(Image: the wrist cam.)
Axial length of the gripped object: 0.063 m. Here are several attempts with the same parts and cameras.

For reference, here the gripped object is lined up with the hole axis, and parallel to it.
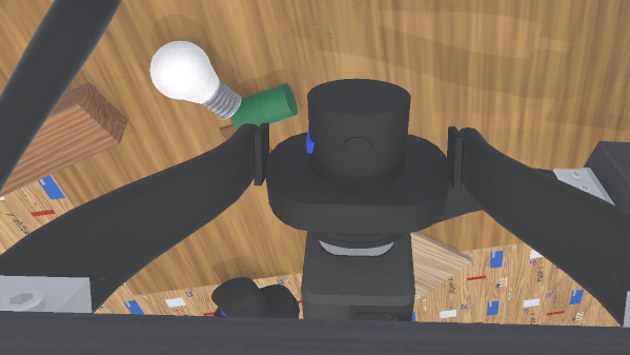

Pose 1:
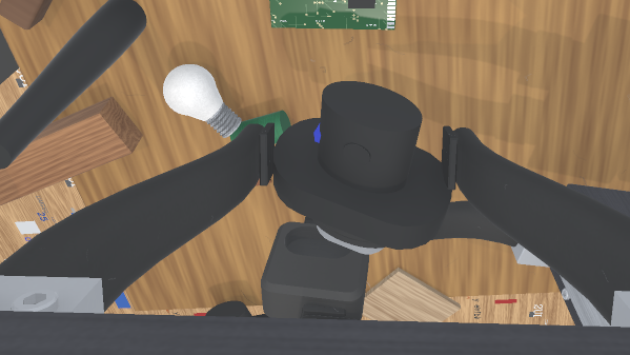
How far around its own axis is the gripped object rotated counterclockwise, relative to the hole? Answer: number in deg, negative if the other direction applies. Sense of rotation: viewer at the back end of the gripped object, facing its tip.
-13
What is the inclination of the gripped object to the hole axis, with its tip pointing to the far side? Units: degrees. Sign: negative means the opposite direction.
13
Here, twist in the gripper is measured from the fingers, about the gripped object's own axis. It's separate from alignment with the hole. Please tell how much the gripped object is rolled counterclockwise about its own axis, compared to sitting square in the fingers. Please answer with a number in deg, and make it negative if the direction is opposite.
-20
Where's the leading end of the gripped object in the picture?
(351, 230)
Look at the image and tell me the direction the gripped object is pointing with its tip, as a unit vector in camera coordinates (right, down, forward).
[-0.08, 0.73, 0.67]

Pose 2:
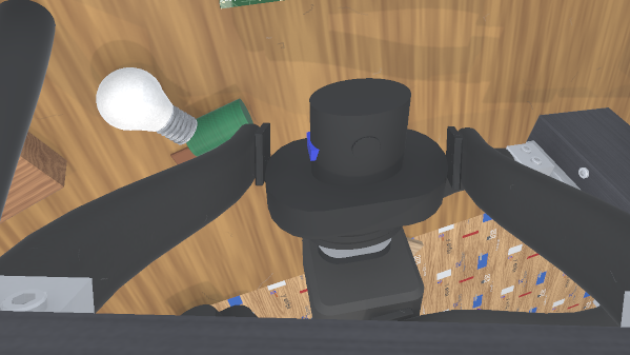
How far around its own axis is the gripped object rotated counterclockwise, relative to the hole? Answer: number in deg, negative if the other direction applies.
0
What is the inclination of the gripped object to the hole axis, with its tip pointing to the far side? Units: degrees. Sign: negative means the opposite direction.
0
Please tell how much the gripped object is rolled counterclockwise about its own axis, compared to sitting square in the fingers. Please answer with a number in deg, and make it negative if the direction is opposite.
14
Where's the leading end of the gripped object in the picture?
(354, 238)
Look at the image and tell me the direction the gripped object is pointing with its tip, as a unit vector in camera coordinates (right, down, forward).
[-0.02, 0.80, 0.60]

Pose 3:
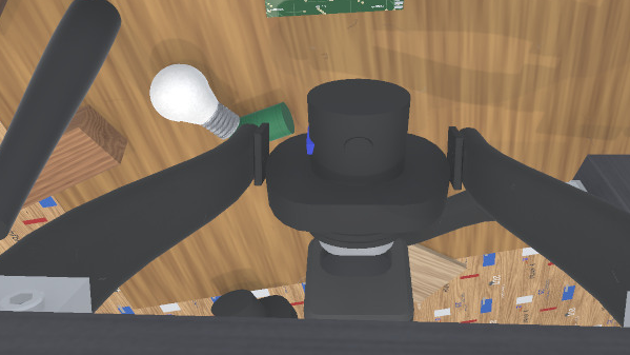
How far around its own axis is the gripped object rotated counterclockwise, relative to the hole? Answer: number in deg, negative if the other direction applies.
0
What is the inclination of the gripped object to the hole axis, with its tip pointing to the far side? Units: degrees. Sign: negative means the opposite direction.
0
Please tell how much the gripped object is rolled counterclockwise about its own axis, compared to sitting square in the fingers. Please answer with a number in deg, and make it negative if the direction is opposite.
1
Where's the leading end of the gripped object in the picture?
(356, 238)
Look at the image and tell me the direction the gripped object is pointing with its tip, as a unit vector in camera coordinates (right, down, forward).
[0.00, 0.80, 0.60]
